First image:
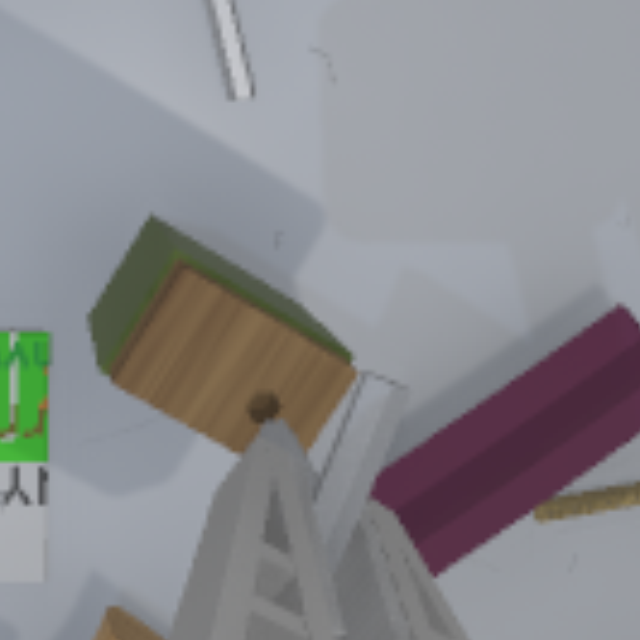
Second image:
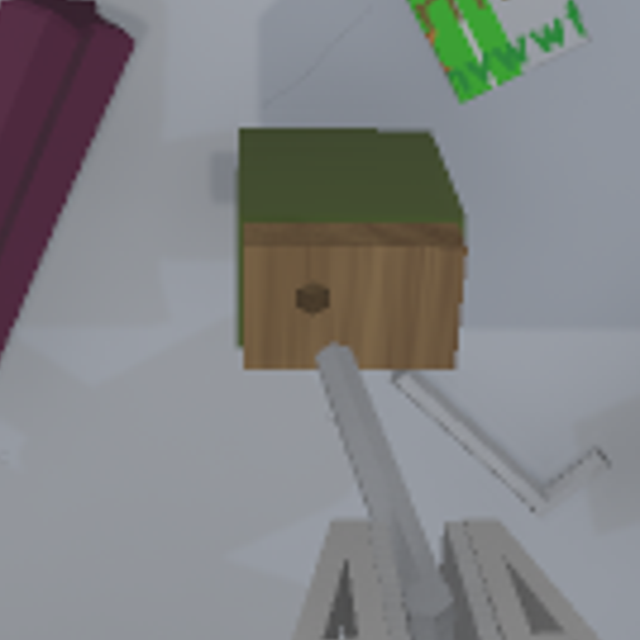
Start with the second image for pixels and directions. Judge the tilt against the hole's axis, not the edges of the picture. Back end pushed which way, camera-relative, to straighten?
Toward the camera.

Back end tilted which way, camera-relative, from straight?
Away from the camera.

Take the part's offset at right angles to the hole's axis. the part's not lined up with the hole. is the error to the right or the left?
to the right

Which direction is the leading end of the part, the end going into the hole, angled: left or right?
left

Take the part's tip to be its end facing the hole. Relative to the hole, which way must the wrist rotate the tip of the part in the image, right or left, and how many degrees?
Right, 8 degrees

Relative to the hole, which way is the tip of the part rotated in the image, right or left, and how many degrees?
Left, 8 degrees
